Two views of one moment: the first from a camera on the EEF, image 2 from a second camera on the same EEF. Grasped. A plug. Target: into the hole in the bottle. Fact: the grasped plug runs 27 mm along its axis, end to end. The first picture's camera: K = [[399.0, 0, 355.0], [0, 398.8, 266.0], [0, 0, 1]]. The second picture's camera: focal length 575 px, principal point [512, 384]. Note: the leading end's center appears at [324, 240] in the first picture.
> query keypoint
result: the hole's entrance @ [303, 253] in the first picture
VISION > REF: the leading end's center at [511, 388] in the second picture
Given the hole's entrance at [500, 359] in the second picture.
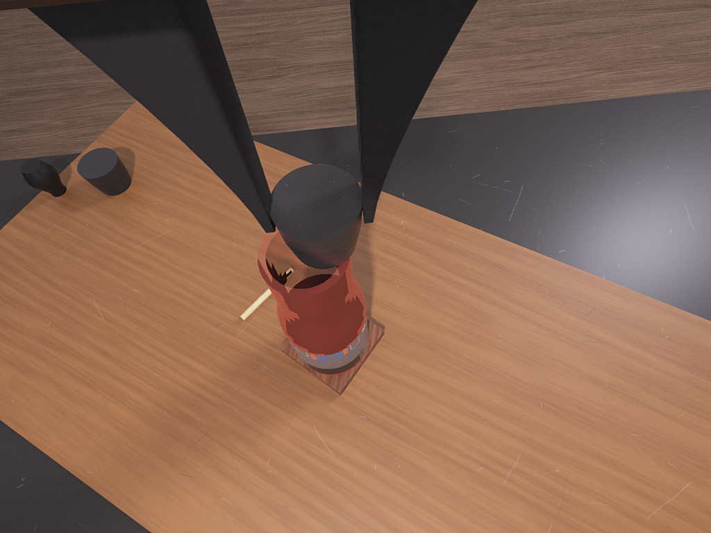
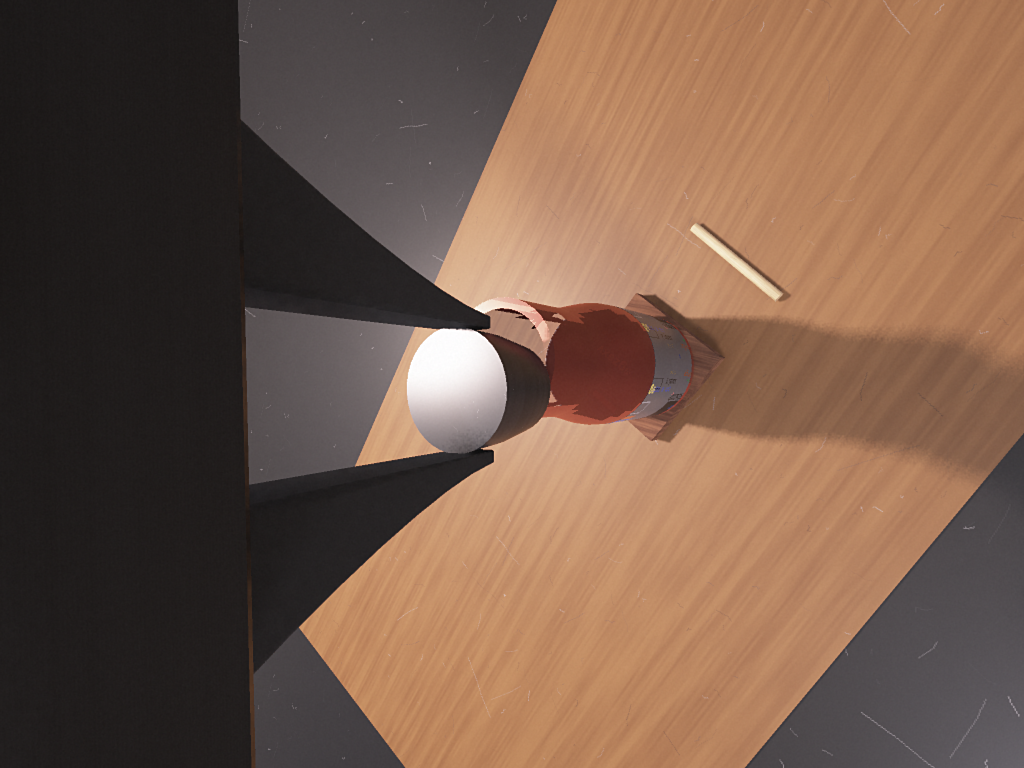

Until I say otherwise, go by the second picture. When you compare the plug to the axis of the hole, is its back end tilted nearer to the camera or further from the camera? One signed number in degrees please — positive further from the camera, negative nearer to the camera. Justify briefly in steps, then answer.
If it were straight, the plug would be seen about 33° from end-on
It's seen about 33° from end-on
Its back end leans 33 - 33 = 0°
So: 0
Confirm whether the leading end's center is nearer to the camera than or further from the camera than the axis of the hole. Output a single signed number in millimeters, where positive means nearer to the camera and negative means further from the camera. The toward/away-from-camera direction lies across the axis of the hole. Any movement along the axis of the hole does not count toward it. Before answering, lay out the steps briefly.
The second picture: leading end at [511, 388], hole at [500, 359]
The first picture: leading end at [324, 240], hole at [303, 253]
Let g be the gap along the axis, d the offset away from the second picture's camera, and s the offset downward in the second picture
s ≈ 8.6 mm
In the second picture it looks -3.8 mm out along the axis: 0.57 g + 0.82 d - 0.04 s = -3.8
In the first picture it looks 2.5 mm out along the axis: 0.5 g - 0.83 d - 0.25 s = 2.5
Solving: g = 1.1 mm, d = -5.0 mm
So: 5.0
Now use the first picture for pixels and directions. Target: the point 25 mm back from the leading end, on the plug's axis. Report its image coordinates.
[316, 203]
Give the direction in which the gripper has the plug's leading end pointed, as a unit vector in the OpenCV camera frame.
[0.04, 0.45, 0.89]
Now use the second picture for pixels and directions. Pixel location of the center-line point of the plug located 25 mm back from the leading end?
[458, 390]
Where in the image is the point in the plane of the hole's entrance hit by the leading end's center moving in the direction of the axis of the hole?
[513, 388]
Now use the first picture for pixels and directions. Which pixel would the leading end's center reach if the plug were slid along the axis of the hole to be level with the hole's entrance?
[324, 241]
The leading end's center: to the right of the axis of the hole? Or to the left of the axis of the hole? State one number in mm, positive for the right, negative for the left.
9.5
